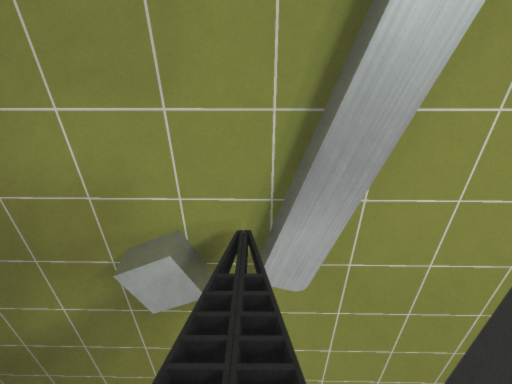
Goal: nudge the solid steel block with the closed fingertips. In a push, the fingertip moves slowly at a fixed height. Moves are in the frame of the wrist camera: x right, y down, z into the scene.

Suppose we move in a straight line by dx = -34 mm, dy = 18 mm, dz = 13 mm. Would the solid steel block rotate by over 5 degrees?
No.

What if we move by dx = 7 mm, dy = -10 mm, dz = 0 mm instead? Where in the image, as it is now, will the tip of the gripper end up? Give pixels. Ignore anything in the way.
(261, 214)

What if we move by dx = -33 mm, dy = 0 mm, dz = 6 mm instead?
(173, 234)

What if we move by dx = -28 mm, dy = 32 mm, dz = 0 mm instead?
(181, 308)

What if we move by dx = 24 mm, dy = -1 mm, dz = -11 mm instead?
(302, 238)
